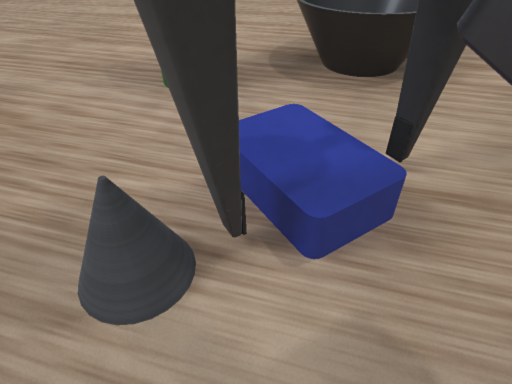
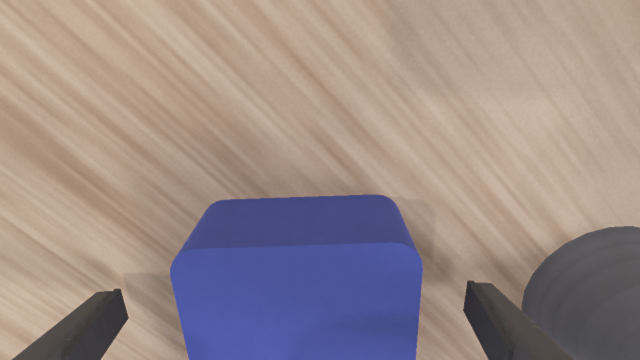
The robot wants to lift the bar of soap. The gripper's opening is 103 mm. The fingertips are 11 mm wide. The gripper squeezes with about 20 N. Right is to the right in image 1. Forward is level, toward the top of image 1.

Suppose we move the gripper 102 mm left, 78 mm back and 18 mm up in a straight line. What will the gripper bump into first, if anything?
The cone
